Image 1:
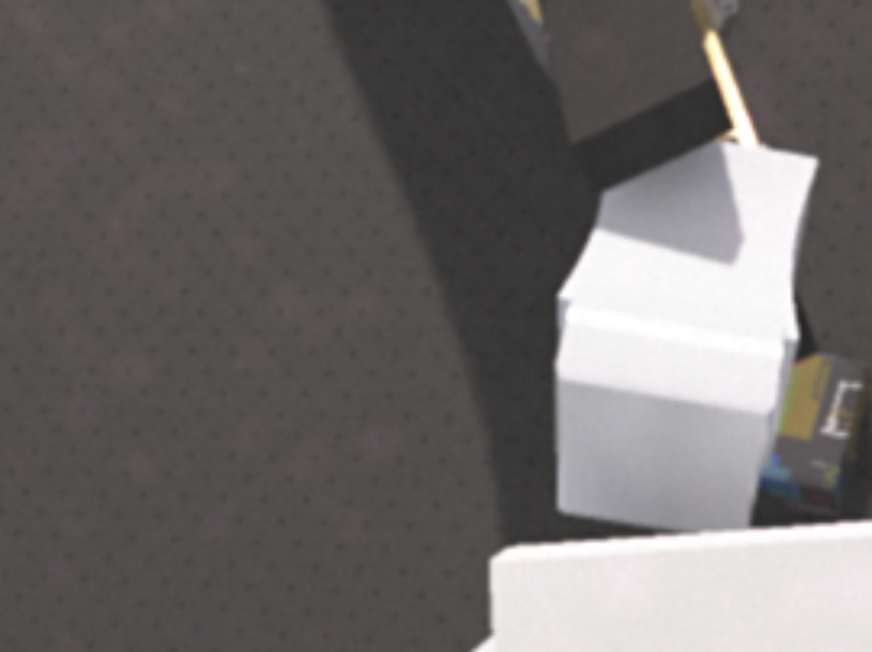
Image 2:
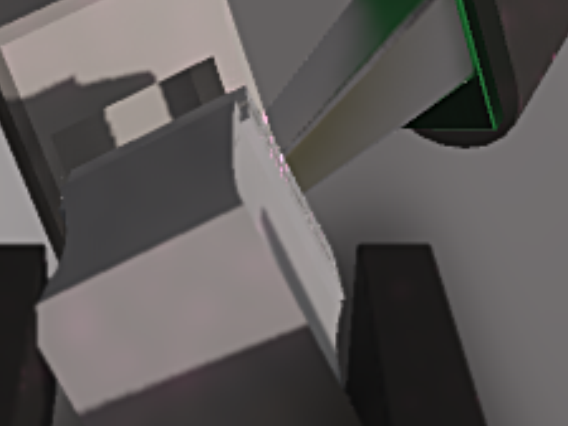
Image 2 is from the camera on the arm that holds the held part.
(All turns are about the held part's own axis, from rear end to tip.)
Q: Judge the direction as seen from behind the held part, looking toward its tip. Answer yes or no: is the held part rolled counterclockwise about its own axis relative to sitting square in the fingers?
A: Yes
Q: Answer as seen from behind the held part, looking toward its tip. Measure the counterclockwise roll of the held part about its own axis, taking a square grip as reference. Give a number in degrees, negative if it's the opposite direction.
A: 27
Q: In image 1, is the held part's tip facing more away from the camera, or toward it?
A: Toward
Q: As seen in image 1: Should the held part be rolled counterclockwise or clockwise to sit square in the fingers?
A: Counterclockwise
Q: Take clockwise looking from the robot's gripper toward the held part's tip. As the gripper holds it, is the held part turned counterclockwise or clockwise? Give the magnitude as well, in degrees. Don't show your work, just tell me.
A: 27° counterclockwise
